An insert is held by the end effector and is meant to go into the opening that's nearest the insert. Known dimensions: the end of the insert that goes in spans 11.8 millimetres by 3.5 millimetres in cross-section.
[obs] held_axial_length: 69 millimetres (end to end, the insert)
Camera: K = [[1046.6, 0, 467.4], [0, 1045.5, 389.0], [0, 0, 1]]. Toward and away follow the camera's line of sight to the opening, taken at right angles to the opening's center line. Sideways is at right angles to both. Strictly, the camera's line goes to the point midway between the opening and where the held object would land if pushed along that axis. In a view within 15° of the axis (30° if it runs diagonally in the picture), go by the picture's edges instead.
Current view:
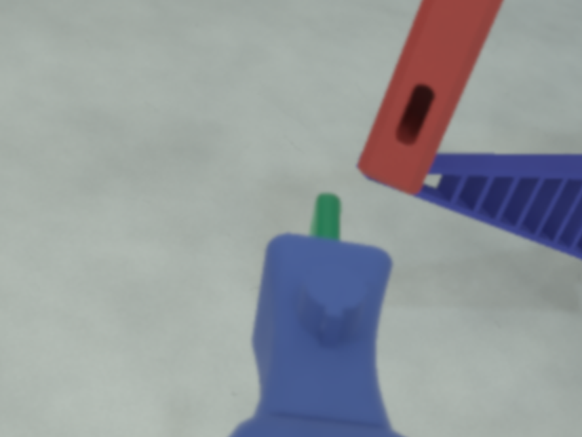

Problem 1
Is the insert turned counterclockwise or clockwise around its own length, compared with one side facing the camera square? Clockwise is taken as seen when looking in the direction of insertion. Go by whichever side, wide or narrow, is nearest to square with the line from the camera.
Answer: Clockwise
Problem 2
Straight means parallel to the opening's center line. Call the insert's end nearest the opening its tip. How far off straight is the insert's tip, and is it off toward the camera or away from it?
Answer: 8°, toward the camera
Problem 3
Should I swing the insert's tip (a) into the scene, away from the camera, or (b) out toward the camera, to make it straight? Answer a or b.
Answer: a
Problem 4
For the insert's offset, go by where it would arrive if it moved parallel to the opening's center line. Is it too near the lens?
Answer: Yes
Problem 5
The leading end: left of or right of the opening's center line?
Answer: Left
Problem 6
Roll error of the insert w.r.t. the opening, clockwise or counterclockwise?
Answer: Counterclockwise
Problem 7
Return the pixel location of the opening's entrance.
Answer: (414, 116)
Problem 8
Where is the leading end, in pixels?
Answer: (323, 224)
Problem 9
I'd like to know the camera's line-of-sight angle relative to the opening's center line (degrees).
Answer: 22
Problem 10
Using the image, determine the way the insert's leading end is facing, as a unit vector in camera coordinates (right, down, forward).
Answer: [-0.06, -0.75, 0.66]
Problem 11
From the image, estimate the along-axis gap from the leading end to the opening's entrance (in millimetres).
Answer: 57
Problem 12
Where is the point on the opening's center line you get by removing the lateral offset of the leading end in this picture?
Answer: (349, 255)
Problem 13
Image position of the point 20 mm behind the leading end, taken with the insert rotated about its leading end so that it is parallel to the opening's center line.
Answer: (285, 293)
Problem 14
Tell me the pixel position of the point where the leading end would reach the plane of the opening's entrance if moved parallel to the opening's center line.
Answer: (395, 90)
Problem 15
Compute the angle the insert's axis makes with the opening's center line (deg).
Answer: 18
